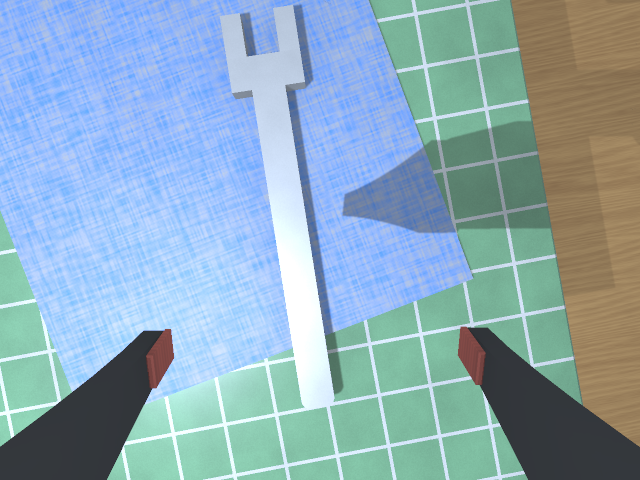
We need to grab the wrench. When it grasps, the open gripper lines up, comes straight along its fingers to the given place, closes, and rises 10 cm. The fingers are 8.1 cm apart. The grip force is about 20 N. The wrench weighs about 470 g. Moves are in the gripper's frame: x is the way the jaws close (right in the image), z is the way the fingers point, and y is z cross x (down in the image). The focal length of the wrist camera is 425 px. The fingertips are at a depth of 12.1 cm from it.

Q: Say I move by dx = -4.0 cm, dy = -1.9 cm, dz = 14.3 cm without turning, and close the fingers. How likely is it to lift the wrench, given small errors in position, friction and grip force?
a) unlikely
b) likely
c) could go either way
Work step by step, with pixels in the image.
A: Open fingertips: (178, 192) and (315, 191)
Their height above the table: 0.7 cm
Way in: clear.
The fingers overlap it by 0.6 cm from their tips.
Width at the pads: 1.9 cm
Once gripped, the pads press on it head-on.
Weight: about 470 g
Center of mass: (285, 192)
The pads can hold that.
Answer: b

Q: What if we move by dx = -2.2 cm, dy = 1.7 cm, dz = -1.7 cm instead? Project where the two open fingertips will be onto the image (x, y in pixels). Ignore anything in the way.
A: (71, 439) and (389, 435)

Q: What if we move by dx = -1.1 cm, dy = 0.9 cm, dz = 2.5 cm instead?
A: (166, 330) and (400, 328)

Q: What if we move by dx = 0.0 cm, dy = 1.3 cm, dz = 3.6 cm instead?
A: (207, 325) and (424, 323)

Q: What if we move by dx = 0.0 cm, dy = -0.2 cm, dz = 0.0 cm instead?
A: (172, 337) and (459, 335)

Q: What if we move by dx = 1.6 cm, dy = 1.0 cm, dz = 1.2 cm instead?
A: (240, 352) and (493, 349)

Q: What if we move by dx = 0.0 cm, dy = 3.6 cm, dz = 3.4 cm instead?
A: (211, 382) and (422, 380)

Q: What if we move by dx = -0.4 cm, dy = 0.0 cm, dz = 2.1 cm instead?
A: (180, 311) and (426, 309)

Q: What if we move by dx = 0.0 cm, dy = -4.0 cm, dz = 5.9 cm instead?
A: (211, 173) and (418, 172)
